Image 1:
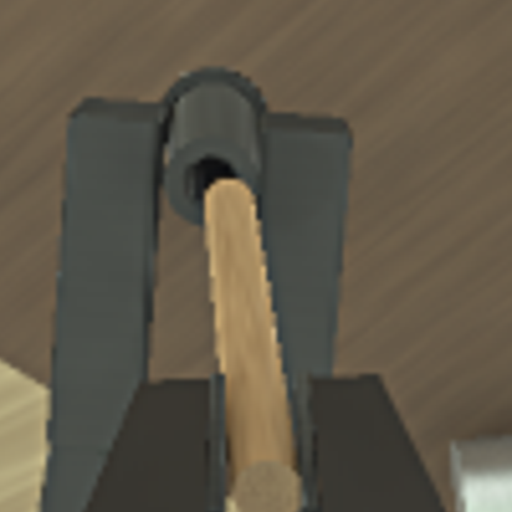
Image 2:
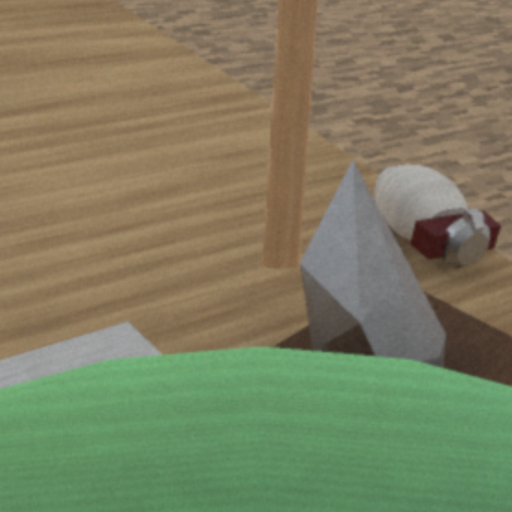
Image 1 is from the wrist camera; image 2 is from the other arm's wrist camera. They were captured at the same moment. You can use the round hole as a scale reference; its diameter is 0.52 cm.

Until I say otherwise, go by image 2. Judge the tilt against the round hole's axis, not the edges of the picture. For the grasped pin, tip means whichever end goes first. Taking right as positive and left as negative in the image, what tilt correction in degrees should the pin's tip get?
2°

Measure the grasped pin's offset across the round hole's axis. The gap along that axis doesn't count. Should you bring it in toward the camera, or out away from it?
In toward the camera

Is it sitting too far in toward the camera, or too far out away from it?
Too far out away from it

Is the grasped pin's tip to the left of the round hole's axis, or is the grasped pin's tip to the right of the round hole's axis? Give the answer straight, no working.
right

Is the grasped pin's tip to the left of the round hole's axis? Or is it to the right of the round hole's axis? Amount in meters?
right, 0.0016 m
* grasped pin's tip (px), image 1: (229, 202)
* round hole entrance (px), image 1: (211, 182)
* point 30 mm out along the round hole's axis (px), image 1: (207, 269)
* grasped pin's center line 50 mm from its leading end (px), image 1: (252, 383)
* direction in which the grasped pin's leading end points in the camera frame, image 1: [-0.04, -0.26, 0.97]
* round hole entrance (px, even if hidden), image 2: (264, 427)
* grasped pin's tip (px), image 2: (280, 266)
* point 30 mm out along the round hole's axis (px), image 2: (270, 189)
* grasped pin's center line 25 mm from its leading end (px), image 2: (294, 59)
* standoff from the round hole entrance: 0.0203 m
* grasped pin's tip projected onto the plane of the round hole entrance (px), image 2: (276, 420)
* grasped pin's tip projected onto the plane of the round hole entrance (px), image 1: (229, 148)
